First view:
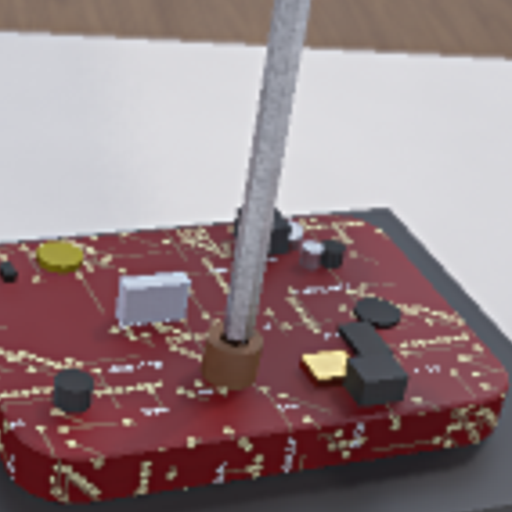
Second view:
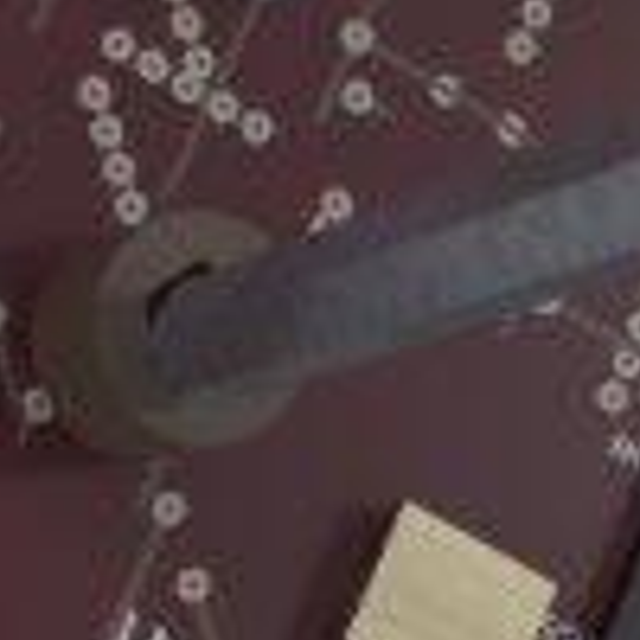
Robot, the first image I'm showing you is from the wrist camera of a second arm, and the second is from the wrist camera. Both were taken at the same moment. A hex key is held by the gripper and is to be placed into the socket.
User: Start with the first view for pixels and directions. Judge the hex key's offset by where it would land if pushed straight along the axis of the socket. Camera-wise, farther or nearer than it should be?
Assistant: Nearer
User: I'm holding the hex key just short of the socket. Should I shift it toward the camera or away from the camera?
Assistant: I should shift it away from the camera.
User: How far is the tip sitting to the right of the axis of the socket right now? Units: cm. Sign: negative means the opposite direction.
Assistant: +0.03
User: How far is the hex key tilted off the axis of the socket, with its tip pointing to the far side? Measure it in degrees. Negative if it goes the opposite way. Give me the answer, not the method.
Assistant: -1
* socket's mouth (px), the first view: x=235, y=337
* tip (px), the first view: x=237, y=334
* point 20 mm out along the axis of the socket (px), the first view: x=256, y=224
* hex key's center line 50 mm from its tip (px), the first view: x=289, y=22
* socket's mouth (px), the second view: x=204, y=327
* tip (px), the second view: x=201, y=343
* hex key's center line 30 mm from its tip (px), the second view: x=592, y=207
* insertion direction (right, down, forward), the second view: [-0.38, 0.08, 0.92]
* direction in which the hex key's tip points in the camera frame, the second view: [-0.38, 0.11, 0.92]
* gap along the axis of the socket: 0.13 cm
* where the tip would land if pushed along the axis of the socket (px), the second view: x=187, y=347
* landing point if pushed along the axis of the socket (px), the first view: x=236, y=341
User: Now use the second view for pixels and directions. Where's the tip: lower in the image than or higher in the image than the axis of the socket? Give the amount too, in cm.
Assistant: lower, 0.06 cm
